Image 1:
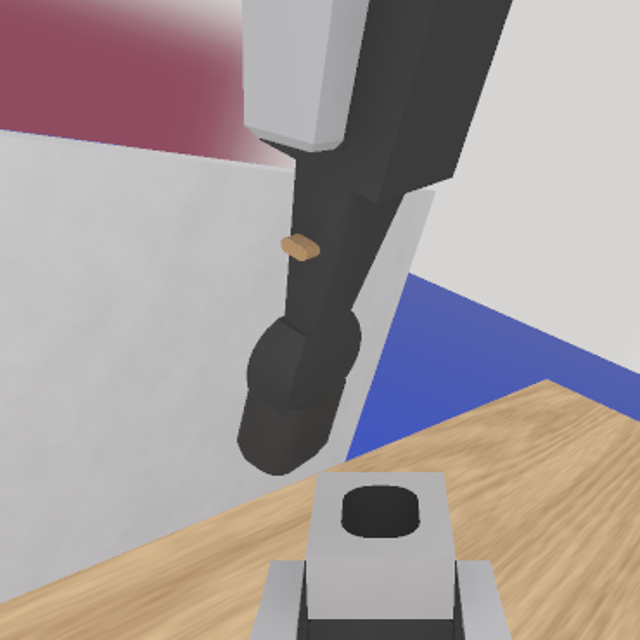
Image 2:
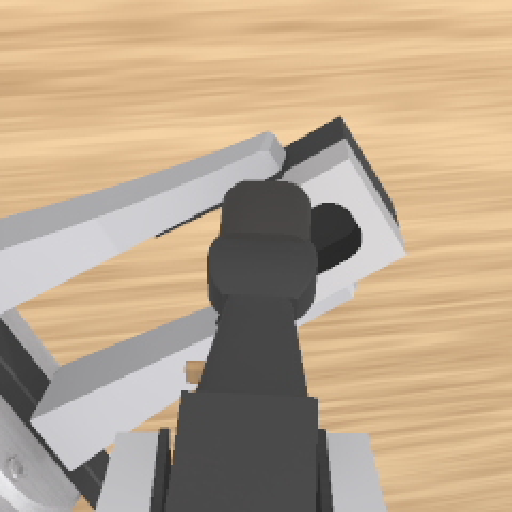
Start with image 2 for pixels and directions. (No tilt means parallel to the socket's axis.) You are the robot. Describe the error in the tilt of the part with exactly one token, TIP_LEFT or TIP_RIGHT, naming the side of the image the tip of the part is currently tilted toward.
TIP_RIGHT
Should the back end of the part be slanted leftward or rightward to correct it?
It should be slanted rightward.
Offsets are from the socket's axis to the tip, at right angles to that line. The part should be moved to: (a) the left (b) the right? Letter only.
b
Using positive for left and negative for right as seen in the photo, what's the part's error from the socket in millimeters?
+7.3 mm
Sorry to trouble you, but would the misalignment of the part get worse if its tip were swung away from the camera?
No
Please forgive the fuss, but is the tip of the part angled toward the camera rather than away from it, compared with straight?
Yes
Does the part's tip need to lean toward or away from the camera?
It needs to lean away from the camera.
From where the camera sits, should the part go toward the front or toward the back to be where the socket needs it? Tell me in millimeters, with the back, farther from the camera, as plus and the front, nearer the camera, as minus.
+12.0 mm
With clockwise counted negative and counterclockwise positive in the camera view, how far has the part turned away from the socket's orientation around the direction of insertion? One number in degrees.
-32°
